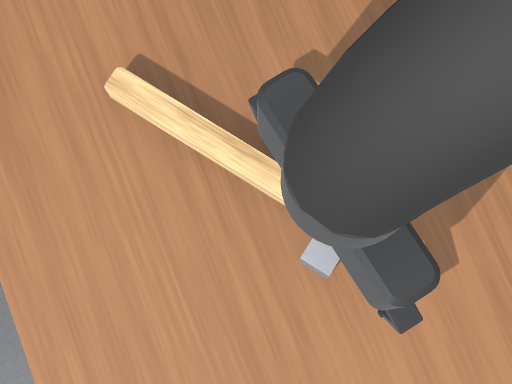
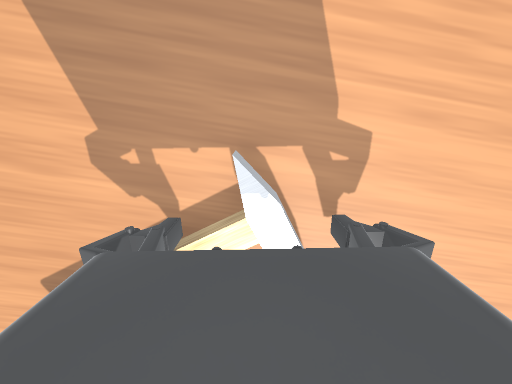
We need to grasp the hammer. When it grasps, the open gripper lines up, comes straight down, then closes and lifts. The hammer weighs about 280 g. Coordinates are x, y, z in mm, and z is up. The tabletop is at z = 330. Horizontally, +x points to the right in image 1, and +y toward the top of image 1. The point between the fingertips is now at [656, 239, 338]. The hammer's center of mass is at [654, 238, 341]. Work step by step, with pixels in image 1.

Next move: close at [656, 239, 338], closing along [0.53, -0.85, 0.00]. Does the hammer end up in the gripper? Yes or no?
Open fingertips: [287, 154] and [369, 279]
Their height above the table: 8 mm
Way in: clear.
The fingers overlap it by 14 mm from their tips.
Width at the pads: 37 mm
Once gripped, the pads press on it about 15° from head-on.
Weight: about 280 g
Center of mass: [325, 215], 1 mm horizontally from the middle of where it's gripped
The pads can hold that.
Answer: Yes
